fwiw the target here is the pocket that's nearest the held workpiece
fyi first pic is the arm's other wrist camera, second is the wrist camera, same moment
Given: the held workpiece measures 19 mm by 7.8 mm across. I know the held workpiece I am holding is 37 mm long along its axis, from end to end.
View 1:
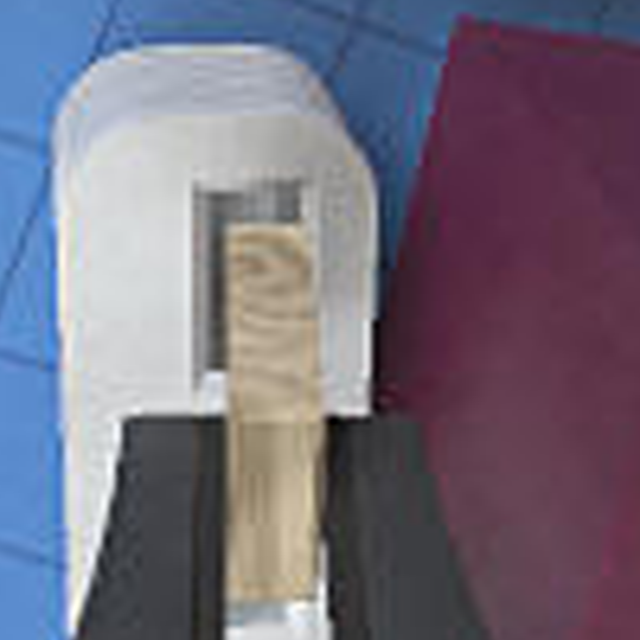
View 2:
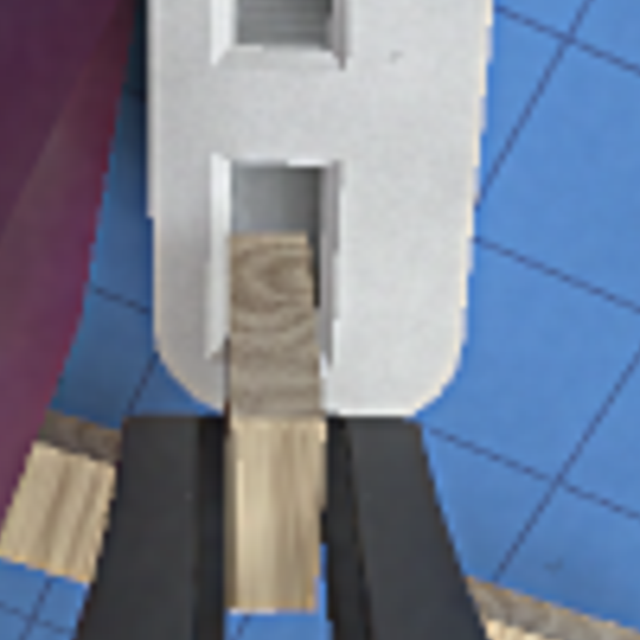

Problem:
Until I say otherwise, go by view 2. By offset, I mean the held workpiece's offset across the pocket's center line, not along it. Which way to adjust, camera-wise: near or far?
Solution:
Near.

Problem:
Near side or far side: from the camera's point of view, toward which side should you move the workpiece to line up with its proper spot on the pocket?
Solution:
Near side

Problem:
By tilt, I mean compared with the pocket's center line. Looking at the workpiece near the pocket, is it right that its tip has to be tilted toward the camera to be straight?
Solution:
Yes

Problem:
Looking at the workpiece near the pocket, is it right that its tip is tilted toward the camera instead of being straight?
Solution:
No

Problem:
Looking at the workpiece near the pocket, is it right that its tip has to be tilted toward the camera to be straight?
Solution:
Yes

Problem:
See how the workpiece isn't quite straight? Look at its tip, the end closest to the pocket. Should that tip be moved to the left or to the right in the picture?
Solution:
Right

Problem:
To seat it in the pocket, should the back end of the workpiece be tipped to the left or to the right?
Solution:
left

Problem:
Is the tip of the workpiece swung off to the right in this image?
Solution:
No.
